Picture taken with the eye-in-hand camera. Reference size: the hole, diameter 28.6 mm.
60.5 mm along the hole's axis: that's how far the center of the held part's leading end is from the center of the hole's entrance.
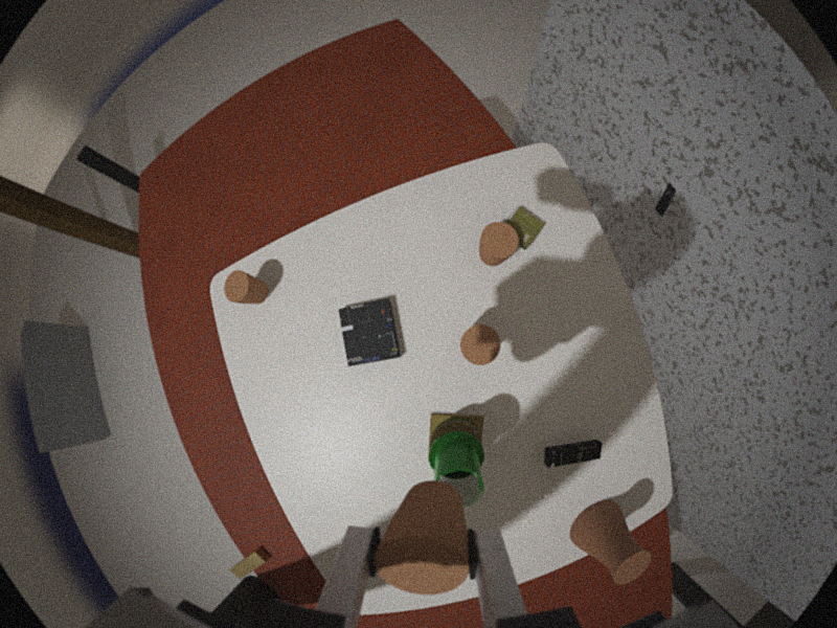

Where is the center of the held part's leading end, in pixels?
(433, 502)
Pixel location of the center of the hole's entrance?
(458, 489)
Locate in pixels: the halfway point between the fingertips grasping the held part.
(423, 539)
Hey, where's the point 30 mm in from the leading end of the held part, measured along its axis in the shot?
(424, 551)
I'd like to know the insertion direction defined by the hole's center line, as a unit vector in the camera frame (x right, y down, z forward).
[0.09, -0.01, 1.00]
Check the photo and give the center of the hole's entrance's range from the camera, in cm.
20.2 cm
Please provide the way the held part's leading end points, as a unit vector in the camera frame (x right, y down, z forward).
[0.15, -0.01, 0.99]
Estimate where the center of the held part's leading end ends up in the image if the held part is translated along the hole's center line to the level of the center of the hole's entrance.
(437, 444)
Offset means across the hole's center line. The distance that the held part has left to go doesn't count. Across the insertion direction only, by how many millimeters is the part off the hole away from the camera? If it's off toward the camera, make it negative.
-33.3 mm
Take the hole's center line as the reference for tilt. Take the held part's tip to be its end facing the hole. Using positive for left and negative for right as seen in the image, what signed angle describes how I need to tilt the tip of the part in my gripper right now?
3°
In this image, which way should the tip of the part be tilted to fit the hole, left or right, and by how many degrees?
Left, 3 degrees
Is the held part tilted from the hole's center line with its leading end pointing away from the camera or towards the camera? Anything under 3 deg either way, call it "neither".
neither
